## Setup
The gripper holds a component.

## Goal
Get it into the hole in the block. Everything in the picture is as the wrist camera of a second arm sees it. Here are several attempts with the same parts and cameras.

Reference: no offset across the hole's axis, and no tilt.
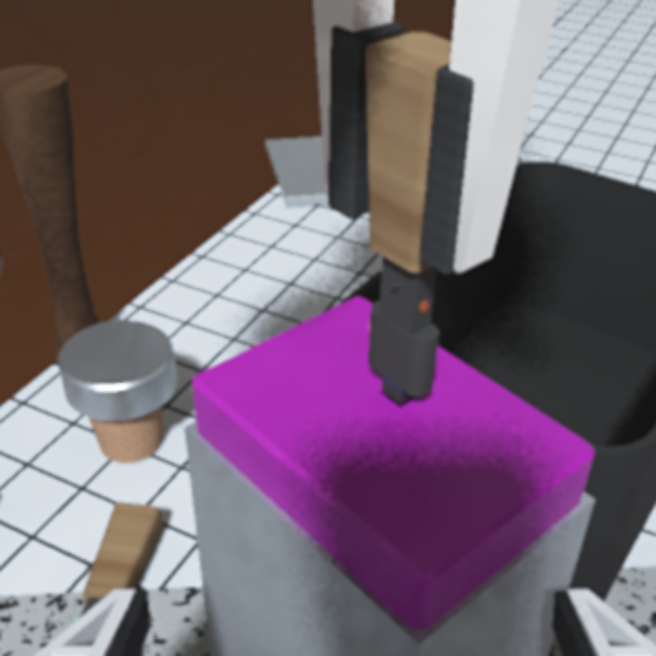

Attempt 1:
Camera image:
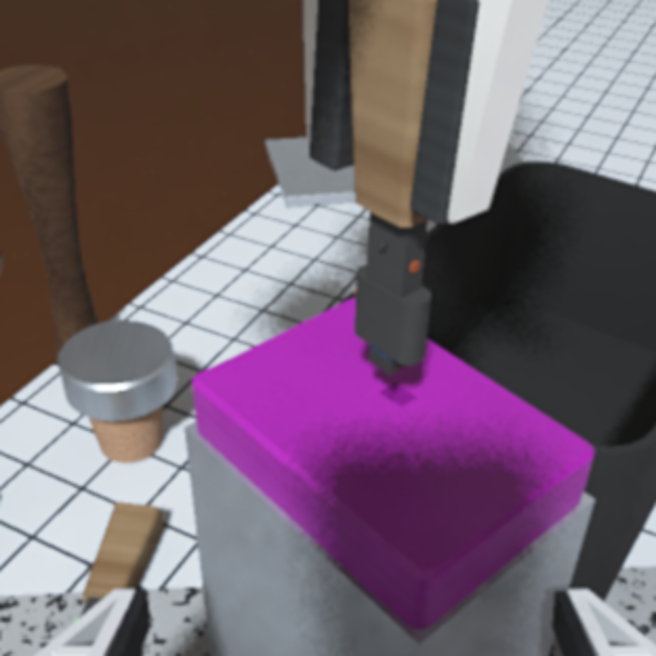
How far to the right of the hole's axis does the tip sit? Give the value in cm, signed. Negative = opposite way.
-0.2
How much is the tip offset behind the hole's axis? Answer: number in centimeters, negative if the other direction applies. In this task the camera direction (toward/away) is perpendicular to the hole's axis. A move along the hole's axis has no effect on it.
-0.5
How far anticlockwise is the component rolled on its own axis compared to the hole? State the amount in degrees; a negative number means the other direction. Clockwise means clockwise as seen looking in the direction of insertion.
+2
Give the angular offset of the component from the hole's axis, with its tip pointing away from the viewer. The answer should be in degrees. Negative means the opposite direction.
0
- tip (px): (387, 364)
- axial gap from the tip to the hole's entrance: 1.2 cm

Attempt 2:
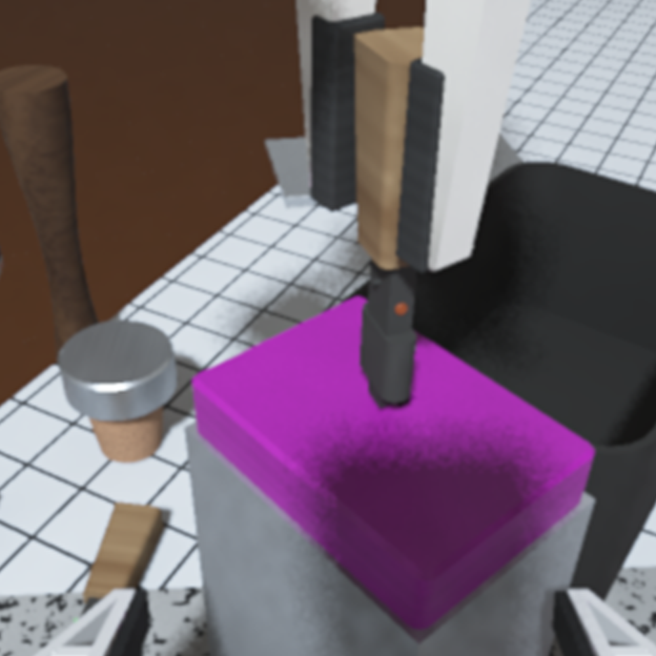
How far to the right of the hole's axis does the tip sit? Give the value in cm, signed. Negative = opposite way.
-0.3
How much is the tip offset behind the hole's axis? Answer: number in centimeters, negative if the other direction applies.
-0.3
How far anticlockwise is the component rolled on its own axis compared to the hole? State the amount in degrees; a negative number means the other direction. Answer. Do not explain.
-20
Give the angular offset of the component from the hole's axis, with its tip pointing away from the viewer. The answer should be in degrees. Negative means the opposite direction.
-2
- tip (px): (382, 398)
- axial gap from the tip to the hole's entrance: 0.2 cm

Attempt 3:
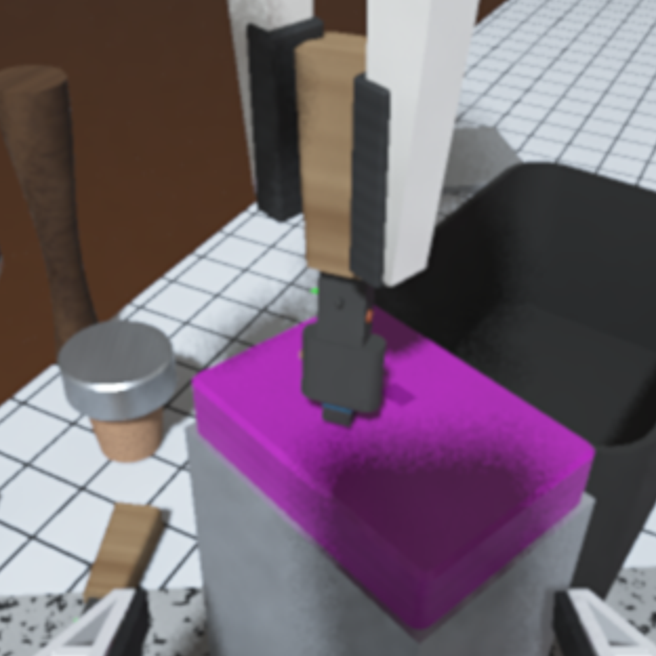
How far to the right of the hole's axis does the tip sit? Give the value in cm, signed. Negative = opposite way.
-1.1
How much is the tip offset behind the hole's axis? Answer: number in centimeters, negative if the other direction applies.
-1.0
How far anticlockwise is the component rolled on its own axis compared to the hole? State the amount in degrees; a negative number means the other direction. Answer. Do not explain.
+28
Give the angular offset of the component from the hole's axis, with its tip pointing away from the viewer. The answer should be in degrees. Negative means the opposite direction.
-4
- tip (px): (339, 417)
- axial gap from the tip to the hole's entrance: 0.3 cm

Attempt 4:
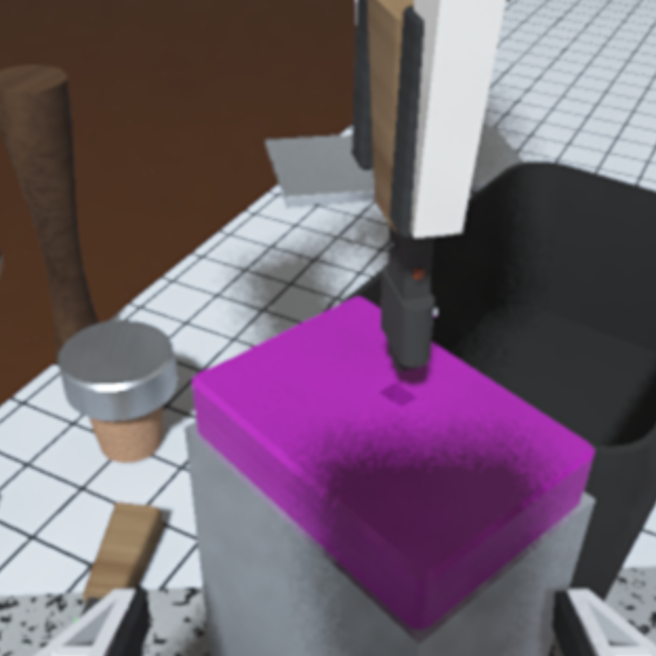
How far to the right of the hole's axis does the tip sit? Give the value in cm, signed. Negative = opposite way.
0.0
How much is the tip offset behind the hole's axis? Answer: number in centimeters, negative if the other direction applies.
-0.1
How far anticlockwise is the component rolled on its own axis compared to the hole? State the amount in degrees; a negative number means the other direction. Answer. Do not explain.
-25
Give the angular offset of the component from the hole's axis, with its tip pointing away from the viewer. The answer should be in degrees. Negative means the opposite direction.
+2
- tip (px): (403, 361)
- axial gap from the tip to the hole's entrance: 0.9 cm
